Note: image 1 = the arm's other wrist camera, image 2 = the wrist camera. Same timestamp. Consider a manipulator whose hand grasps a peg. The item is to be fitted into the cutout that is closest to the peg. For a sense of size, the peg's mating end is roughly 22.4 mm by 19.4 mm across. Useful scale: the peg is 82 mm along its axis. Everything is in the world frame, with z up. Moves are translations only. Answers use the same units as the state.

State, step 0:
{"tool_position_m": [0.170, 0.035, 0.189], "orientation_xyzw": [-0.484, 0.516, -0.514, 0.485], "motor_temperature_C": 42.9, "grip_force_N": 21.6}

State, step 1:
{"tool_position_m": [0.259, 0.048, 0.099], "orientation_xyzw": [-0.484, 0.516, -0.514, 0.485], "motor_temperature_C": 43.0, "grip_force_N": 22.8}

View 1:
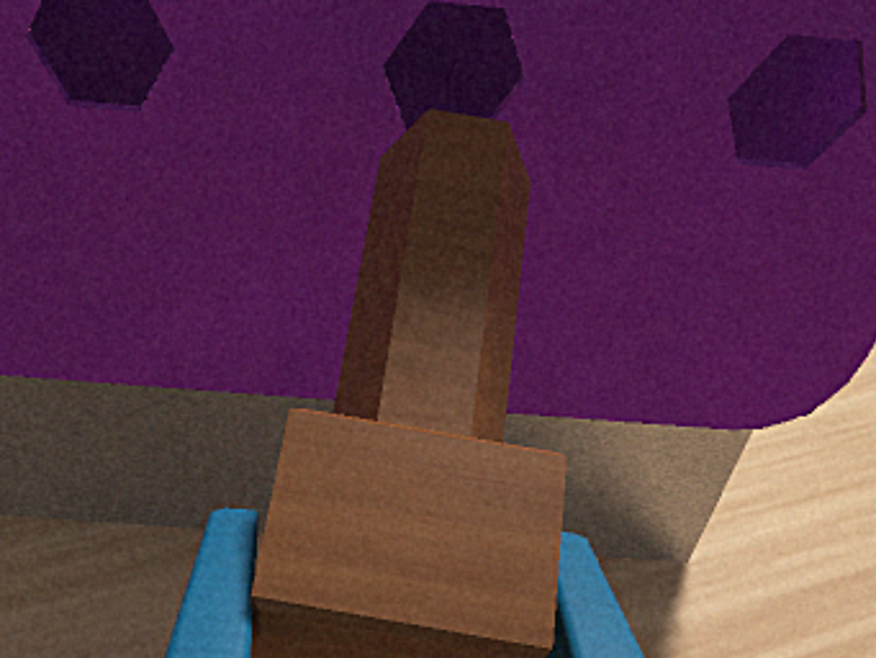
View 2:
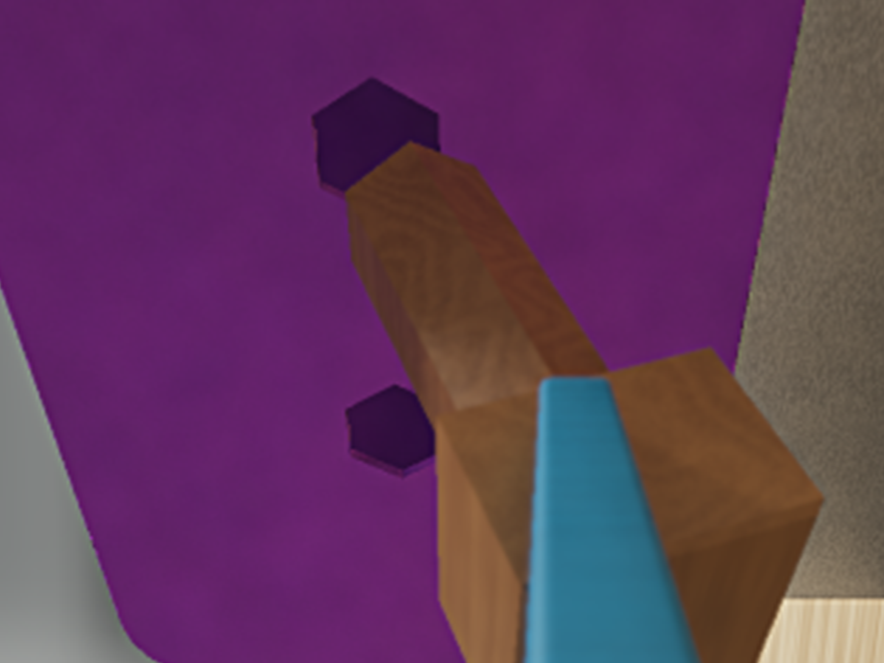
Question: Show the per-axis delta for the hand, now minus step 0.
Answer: [0.089, 0.013, -0.090]

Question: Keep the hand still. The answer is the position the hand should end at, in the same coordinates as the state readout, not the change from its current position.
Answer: [0.259, 0.048, 0.099]
